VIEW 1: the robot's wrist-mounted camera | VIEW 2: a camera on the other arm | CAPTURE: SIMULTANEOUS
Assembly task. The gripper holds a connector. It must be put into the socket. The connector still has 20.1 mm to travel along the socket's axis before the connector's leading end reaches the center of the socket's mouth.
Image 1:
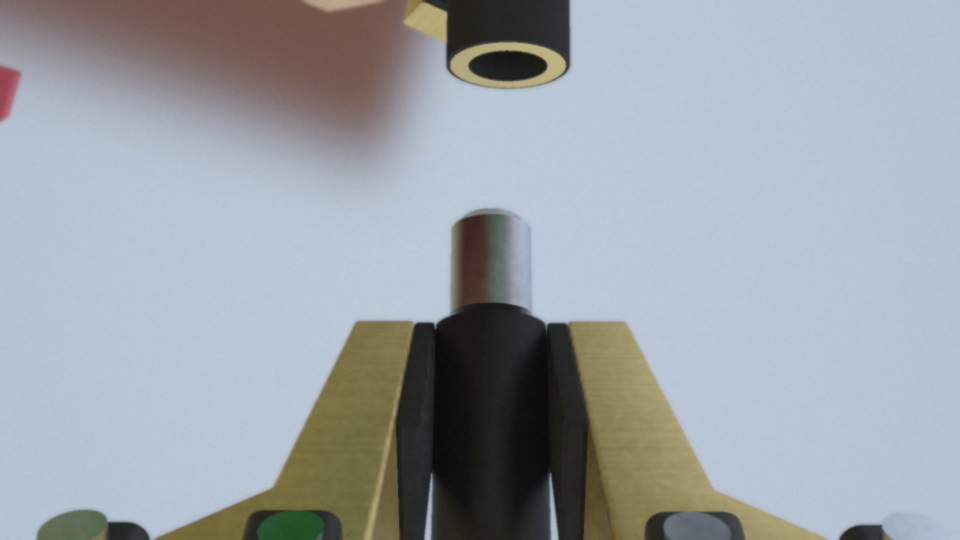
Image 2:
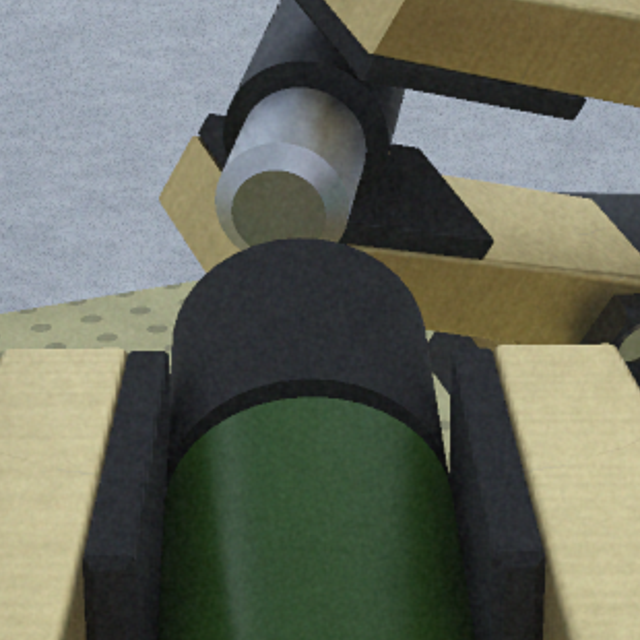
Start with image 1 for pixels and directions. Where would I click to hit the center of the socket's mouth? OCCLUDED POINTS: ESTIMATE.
[507, 66]
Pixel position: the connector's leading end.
[491, 219]
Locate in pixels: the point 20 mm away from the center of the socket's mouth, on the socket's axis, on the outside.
[506, 219]
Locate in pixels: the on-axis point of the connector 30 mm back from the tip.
[490, 464]
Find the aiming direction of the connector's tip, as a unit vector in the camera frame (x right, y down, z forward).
[0.00, -0.93, 0.36]
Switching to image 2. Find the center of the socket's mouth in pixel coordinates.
[299, 348]
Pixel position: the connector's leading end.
[278, 213]
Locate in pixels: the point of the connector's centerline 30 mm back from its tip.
[331, 68]
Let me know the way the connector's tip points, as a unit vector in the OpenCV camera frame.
[-0.14, 0.41, -0.90]
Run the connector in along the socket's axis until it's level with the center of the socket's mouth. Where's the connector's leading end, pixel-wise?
[285, 371]
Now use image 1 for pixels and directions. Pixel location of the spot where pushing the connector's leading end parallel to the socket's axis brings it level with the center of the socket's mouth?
[492, 65]
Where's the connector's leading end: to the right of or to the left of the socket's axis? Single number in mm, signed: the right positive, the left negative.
-2
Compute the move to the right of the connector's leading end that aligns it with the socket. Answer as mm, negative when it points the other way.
2
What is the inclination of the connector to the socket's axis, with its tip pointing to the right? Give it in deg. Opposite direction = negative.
-1
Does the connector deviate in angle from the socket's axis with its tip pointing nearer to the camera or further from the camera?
Further
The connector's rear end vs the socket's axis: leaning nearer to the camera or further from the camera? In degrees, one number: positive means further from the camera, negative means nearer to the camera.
-11
